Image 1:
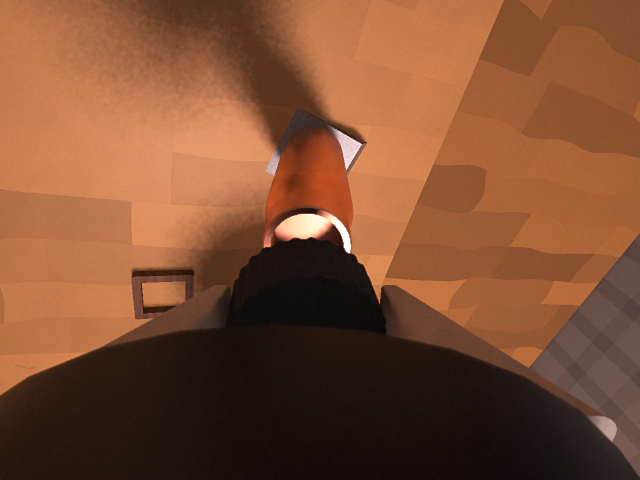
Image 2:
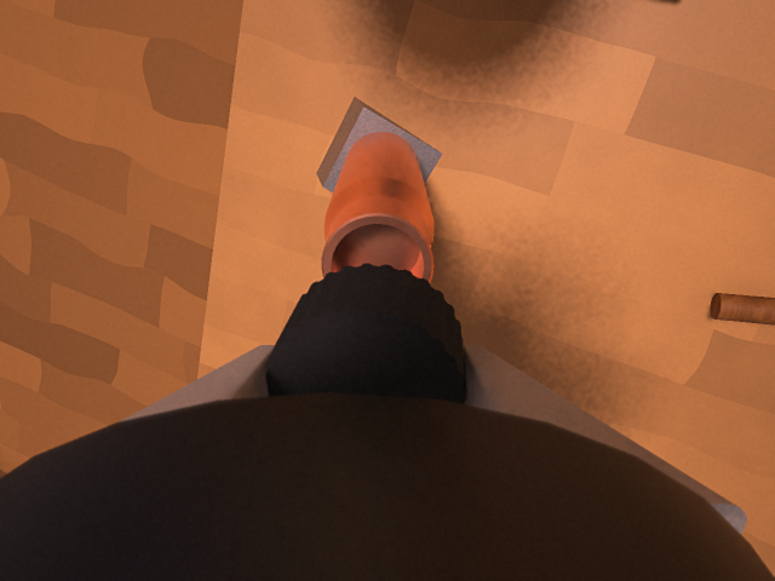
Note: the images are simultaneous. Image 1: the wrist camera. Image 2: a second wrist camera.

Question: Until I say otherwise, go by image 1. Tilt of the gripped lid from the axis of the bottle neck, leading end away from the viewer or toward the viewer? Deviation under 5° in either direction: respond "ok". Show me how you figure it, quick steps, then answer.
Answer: If it were straight, the gripped lid would be seen about 36° from end-on
It's seen about 35° from end-on
Its back end leans 36 - 35 = 1° toward the viewer, so its leading end points away from the viewer
So: ok

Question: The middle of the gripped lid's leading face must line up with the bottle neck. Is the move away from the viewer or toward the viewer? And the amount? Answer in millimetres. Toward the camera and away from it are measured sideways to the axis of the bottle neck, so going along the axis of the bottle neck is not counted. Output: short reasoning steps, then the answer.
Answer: Image 1: leading end at (302,299), bottle neck at (307,247)
Image 2: leading end at (375,341), bottle neck at (377,267)
Let g be the gap along the axis, d the offset away from image 1's camera, and s the offset to the right in image 1
s ≈ -0.3 mm
In image 1 it looks 12.2 mm out along the axis: 0.48 g + 0.88 d = 12.2
In image 2 it looks 14.0 mm out along the axis: 0.42 g - 0.91 d - 0.02 s = 14.0
Solving: g = 29.0 mm, d = -2.0 mm
So: away, 2.0 mm

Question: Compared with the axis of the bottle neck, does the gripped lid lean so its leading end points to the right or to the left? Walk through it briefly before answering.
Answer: Leading end at (302,299)
10 mm back along its center line: (305,326)
If it were straight, that would be at (301,327)
The difference has a component of 4.6 px to the right
At about 4.71 px/mm, that's 4.6 / 4.71 = 1.0 mm
Its back end leans asin(1.0 / 10) = 6° that way, so its leading end points to the left
So: left
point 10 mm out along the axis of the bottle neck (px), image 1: (306,264)
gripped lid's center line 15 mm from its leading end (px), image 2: (364,393)
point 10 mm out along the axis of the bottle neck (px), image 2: (376,286)
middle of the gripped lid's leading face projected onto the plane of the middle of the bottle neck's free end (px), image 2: (378,275)
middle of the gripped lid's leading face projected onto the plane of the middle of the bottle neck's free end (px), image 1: (306,241)

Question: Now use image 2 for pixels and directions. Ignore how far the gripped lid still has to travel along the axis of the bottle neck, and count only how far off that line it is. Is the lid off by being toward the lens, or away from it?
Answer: Away from the lens, 2.0 mm.

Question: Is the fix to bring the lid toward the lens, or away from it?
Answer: Toward the lens, 2.0 mm.
